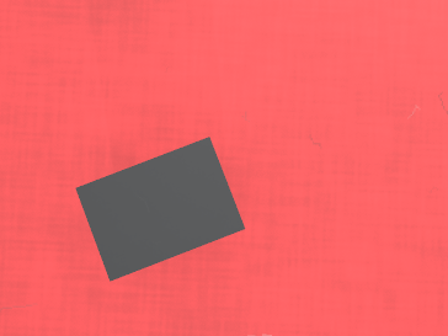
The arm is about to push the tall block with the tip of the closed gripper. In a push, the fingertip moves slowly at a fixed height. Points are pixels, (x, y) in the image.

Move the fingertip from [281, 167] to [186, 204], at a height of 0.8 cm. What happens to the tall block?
It slides along with almost no turn.
